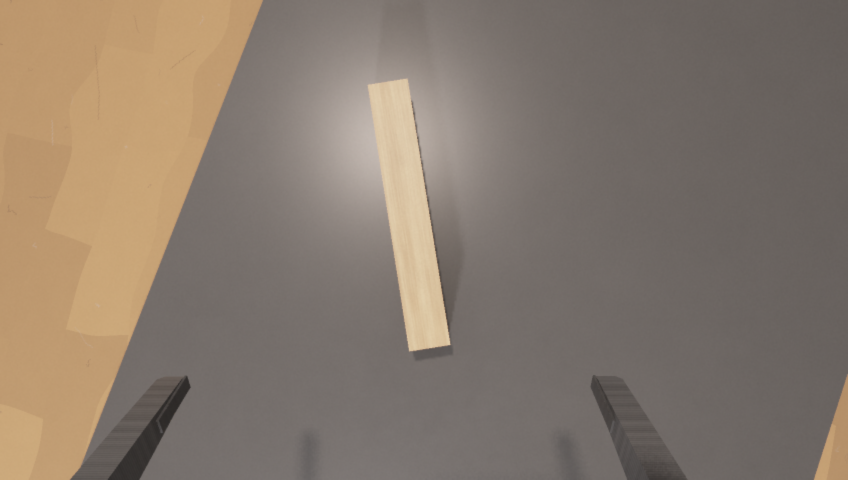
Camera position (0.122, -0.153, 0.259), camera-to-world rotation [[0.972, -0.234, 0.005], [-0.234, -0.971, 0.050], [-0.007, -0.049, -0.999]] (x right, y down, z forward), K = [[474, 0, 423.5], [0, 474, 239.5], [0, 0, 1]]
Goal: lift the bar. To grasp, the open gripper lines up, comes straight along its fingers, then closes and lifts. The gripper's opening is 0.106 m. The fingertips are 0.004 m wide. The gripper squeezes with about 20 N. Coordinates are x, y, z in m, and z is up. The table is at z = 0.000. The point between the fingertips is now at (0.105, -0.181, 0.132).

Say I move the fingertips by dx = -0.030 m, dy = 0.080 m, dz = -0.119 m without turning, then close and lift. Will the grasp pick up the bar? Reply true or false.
false

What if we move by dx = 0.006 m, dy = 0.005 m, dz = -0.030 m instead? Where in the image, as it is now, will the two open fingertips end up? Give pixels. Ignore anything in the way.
(250, 339) and (575, 339)

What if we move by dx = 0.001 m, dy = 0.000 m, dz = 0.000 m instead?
(192, 380) and (594, 380)
